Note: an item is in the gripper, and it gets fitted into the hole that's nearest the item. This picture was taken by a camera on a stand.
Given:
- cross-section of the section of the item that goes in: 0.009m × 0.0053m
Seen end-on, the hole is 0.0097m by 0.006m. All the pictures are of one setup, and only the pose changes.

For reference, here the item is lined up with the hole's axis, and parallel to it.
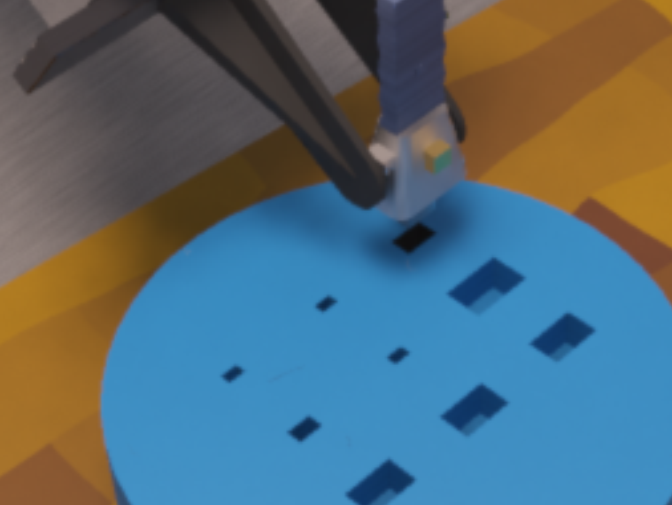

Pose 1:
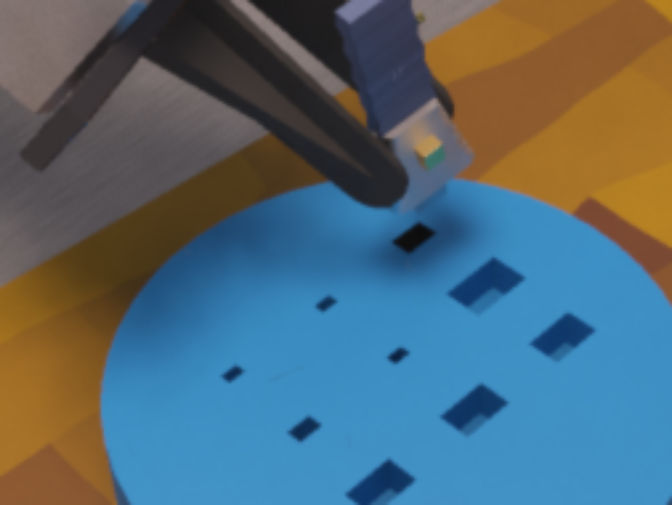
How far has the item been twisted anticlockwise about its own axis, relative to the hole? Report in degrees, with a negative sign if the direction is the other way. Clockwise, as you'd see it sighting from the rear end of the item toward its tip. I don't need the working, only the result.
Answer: -8

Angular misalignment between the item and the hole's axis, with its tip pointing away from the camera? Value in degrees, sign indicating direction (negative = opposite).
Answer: +8

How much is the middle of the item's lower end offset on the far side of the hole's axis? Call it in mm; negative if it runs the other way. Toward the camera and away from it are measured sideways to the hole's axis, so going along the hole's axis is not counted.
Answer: -0.4

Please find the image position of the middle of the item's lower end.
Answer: [426, 197]

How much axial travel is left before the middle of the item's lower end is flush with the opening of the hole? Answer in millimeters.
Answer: 13.6 mm

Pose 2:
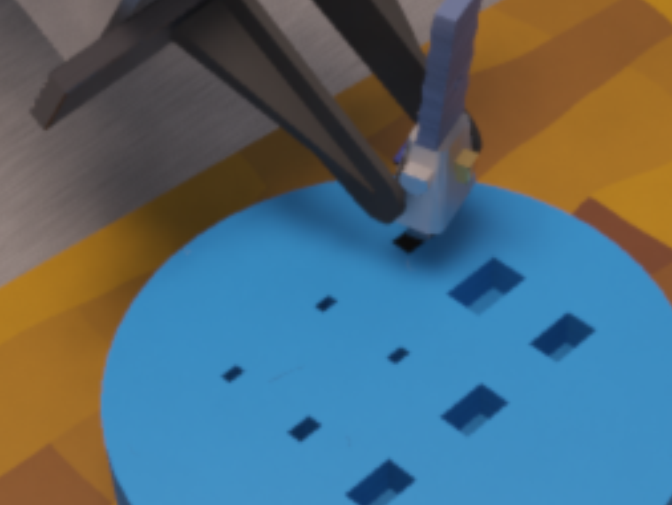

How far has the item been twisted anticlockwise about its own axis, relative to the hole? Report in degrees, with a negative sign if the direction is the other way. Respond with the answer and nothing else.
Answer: +19

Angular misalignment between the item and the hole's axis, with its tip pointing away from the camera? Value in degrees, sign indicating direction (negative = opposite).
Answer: 0

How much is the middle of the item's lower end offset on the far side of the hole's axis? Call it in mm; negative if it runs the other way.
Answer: -0.1

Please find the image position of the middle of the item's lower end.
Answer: [424, 226]

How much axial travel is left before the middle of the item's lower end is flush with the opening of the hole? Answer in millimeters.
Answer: 3.7 mm

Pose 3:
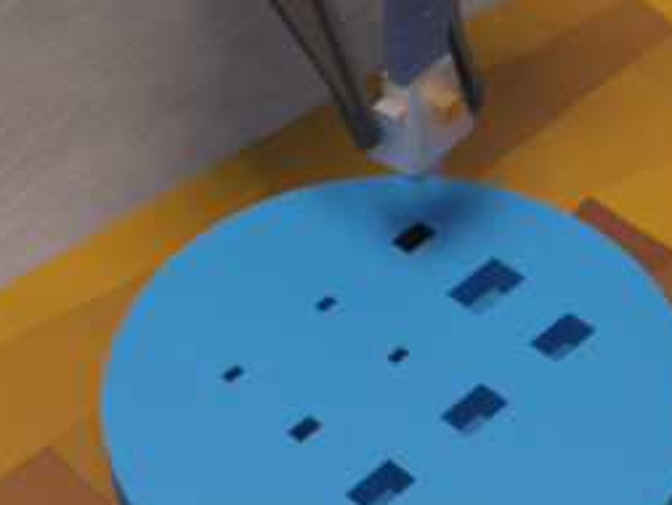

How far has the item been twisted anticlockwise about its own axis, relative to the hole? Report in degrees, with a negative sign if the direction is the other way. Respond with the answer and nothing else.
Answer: +4

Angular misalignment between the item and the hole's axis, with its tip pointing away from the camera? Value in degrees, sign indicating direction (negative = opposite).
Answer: -1

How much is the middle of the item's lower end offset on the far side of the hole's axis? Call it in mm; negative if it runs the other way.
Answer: +4.2

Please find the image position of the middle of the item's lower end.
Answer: [422, 171]

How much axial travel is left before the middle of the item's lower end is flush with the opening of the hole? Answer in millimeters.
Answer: 17.7 mm

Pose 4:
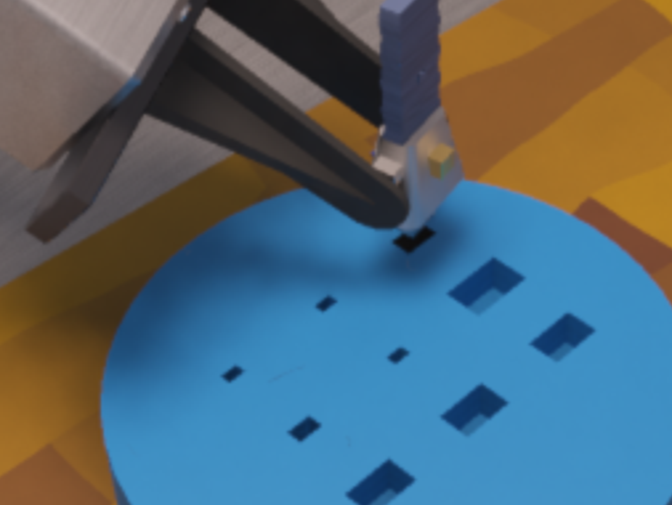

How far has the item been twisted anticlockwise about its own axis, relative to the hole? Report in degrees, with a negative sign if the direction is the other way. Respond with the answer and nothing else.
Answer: +11

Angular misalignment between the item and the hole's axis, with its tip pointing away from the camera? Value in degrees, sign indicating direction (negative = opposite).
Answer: +1

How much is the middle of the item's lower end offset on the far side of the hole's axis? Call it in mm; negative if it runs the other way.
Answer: -4.2

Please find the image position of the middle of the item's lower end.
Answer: [414, 222]

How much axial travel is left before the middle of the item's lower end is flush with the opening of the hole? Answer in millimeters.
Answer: 9.3 mm

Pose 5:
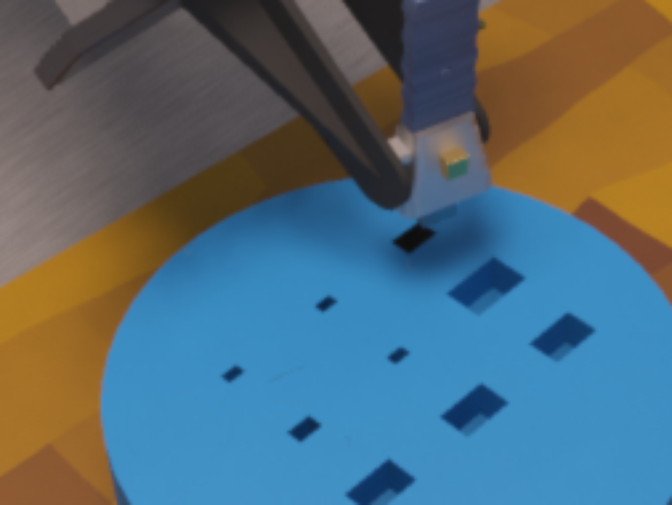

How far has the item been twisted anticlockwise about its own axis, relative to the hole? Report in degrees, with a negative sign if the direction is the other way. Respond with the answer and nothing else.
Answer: -17

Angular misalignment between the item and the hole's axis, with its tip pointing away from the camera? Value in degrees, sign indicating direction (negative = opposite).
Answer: +1

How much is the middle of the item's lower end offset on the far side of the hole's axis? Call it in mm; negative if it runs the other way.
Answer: -3.7

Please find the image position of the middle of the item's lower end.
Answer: [434, 215]

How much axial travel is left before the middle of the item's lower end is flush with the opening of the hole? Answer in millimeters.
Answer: 11.1 mm

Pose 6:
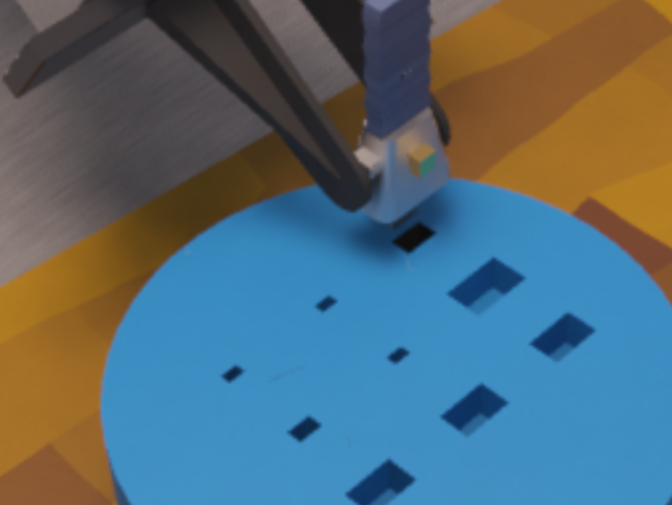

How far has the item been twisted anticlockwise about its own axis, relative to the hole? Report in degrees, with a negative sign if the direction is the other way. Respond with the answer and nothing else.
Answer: 0

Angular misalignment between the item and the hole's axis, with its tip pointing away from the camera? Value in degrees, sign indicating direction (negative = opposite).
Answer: +1

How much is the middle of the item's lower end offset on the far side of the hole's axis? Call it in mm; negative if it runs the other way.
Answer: +3.6

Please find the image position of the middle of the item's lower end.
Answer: [398, 216]

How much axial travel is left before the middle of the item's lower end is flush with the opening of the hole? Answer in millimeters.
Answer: 3.7 mm

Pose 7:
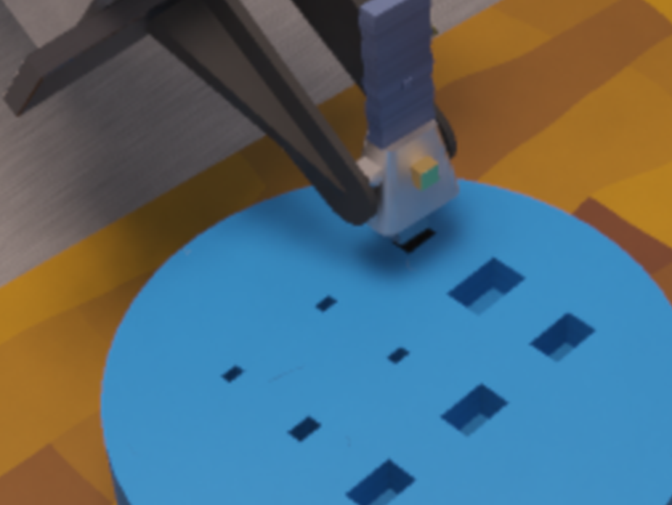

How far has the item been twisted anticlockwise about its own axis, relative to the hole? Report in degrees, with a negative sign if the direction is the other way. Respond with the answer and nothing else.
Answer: -5

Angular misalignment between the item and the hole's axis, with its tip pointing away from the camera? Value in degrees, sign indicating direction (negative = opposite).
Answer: -1

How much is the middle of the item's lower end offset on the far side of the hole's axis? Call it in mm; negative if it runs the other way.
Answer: -2.6

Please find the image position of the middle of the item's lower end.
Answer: [406, 231]

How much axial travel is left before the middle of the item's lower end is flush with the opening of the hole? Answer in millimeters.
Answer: 4.8 mm
